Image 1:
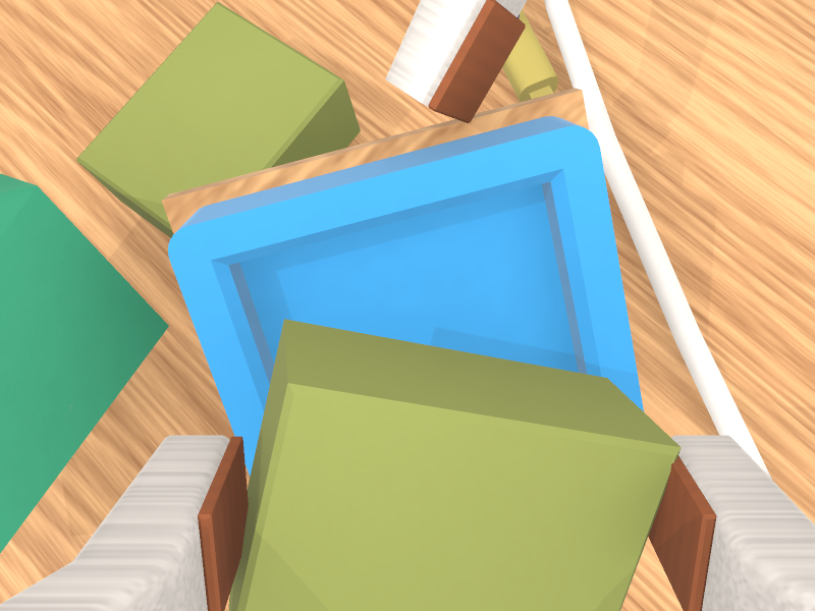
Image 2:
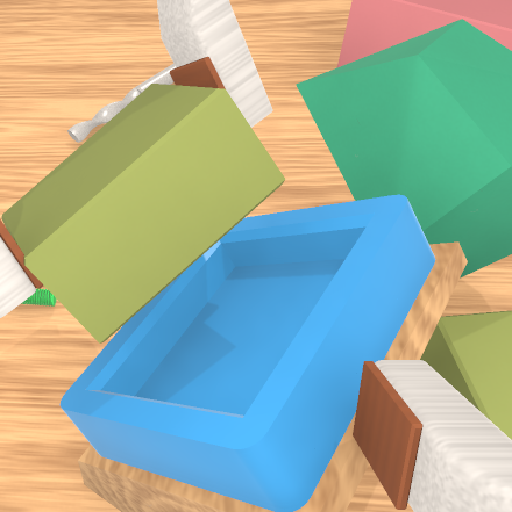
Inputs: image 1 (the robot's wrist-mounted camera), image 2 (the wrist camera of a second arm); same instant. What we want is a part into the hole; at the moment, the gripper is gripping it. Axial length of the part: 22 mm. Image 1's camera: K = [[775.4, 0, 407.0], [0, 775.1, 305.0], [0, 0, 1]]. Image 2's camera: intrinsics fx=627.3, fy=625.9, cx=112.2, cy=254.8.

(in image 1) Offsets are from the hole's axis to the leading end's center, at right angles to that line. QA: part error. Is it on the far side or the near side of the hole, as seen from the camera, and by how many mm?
Far side, 11.6 mm
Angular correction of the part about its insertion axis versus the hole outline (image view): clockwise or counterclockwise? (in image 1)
counterclockwise
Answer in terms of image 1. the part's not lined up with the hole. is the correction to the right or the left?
to the right
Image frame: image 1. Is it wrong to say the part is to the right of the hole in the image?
Yes
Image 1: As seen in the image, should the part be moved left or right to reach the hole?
Right
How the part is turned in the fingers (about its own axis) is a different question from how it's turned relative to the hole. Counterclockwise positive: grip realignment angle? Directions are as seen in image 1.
+14°
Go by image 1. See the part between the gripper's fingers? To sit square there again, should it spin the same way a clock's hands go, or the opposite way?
It should spin the opposite way to a clock's hands, by 14°.
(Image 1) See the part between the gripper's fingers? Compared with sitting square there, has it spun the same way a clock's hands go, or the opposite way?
It has spun the same way as a clock's hands, by 14°.
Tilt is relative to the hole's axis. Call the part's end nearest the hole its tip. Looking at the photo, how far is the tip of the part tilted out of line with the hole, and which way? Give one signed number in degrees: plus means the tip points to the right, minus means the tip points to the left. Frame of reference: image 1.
-7°
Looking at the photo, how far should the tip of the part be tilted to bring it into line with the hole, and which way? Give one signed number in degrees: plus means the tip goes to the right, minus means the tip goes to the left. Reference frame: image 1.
7°
